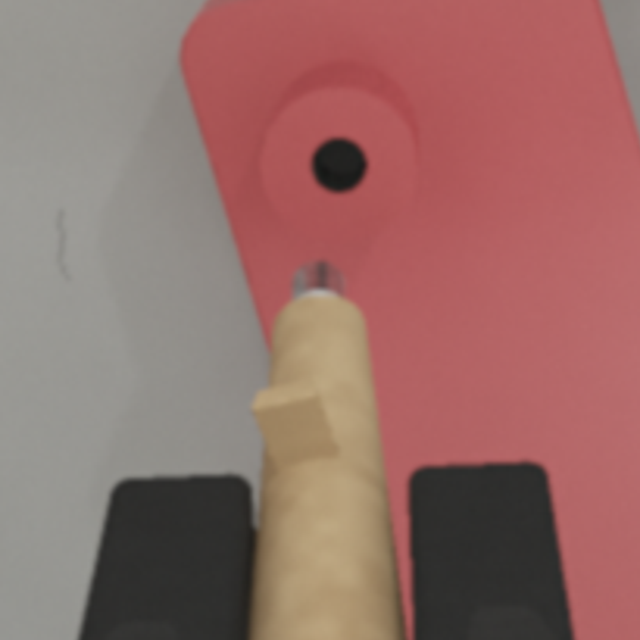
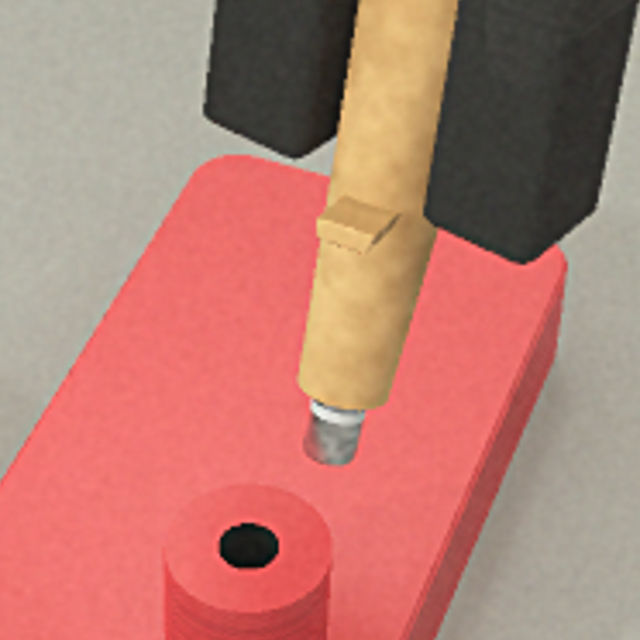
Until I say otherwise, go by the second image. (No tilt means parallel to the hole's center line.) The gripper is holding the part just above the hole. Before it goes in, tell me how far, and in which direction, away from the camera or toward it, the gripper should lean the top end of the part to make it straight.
20 degrees, toward the camera
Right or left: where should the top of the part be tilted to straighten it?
left
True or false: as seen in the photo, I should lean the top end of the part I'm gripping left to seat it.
True
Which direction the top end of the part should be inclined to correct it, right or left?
It should be inclined to the left.
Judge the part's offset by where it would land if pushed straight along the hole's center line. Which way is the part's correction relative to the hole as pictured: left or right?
Left
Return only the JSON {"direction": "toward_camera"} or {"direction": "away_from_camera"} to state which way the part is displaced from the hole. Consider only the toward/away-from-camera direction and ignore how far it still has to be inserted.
{"direction": "away_from_camera"}
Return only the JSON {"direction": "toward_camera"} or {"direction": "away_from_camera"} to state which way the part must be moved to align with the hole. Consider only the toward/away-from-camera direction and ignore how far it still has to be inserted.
{"direction": "toward_camera"}
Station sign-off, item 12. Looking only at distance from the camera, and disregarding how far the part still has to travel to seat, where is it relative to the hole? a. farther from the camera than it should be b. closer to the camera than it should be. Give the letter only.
a
